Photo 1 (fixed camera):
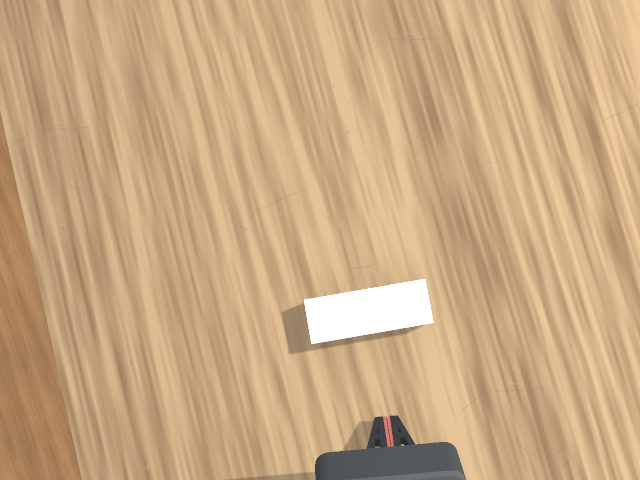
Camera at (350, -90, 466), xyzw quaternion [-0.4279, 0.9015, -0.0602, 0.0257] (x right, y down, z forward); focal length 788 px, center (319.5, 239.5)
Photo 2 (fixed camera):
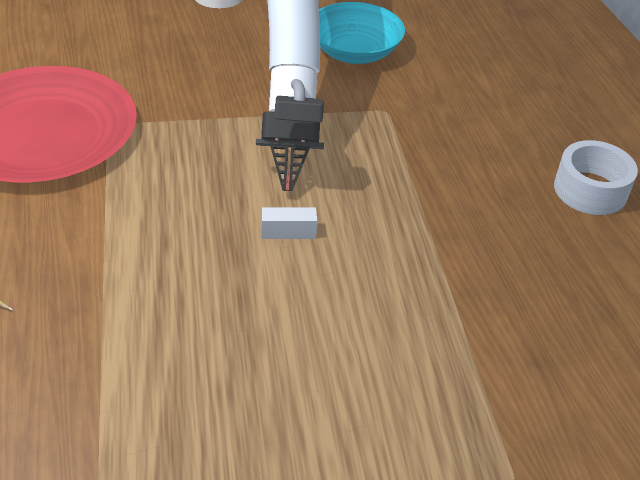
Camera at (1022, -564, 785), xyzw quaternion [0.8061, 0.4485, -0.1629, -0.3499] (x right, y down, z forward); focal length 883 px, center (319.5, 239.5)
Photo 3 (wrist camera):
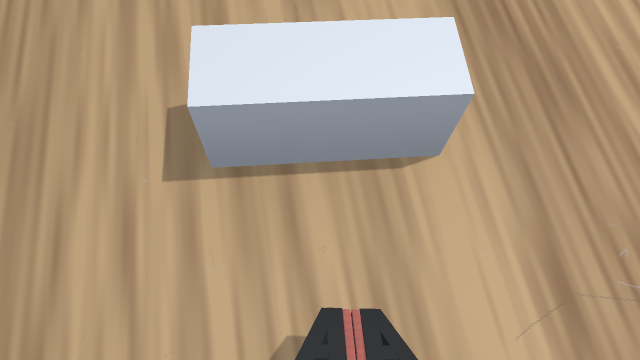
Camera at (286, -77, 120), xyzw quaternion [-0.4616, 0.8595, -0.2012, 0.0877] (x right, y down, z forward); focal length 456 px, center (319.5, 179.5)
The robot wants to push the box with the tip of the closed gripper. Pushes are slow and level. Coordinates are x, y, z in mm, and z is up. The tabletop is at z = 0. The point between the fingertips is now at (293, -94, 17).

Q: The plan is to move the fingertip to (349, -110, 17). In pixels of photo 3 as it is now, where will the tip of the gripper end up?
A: (279, 105)

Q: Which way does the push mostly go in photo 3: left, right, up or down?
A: up

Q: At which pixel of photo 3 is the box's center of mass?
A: (326, 96)

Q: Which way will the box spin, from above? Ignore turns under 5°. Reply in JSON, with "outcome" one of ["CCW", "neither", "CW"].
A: {"outcome": "CW"}
